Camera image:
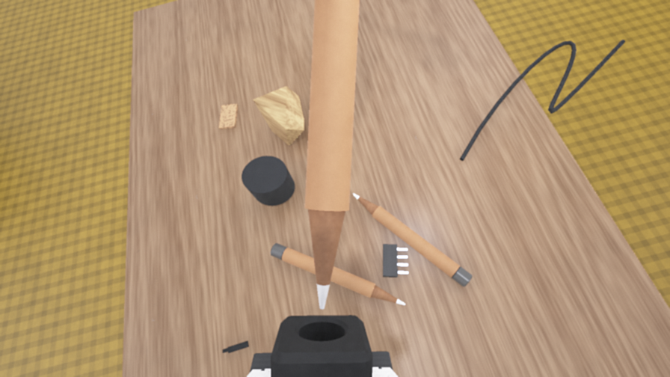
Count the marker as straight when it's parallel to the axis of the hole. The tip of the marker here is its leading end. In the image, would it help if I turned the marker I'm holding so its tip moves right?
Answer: Yes
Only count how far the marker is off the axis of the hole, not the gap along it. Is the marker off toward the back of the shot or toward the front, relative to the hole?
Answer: Toward the back
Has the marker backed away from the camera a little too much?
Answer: Yes
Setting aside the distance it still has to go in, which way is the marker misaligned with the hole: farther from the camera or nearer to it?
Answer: Farther
